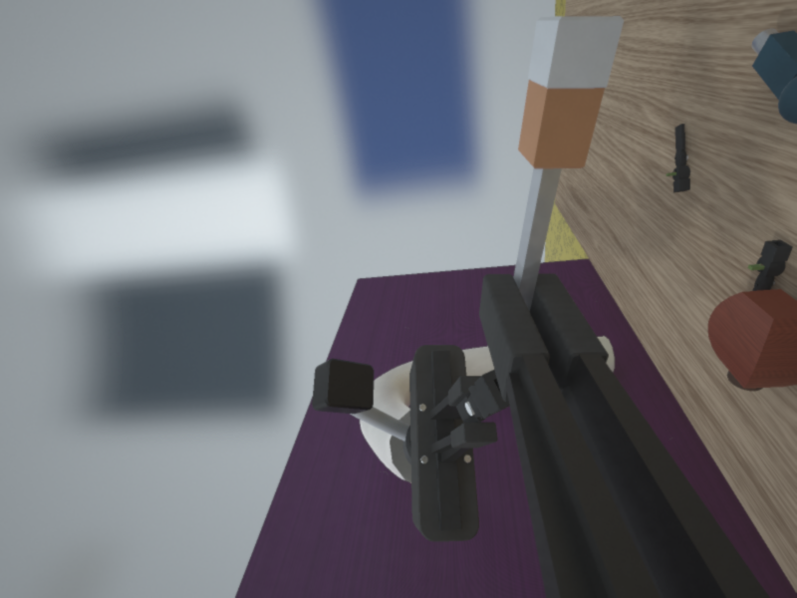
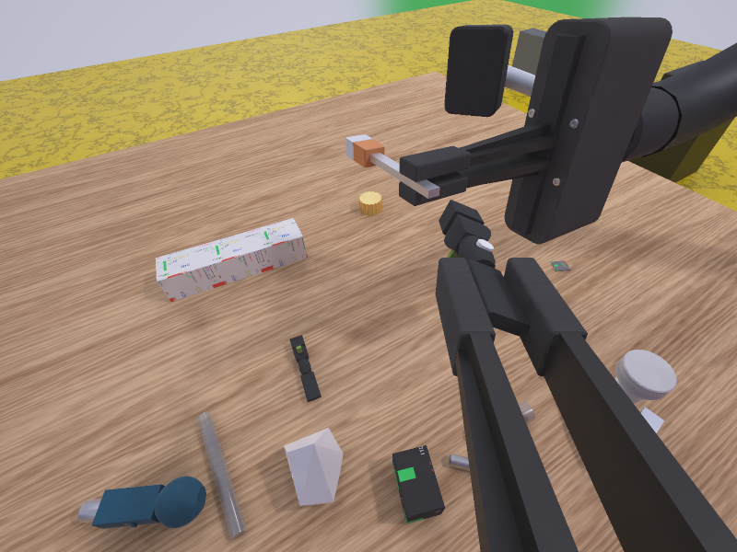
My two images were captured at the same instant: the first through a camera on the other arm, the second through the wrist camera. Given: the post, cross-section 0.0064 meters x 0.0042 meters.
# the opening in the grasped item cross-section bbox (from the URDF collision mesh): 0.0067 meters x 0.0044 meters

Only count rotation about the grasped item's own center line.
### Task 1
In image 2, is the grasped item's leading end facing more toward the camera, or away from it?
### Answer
away
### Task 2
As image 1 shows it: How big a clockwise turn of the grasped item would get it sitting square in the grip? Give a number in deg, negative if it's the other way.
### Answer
23.1
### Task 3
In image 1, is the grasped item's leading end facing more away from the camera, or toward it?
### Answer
toward
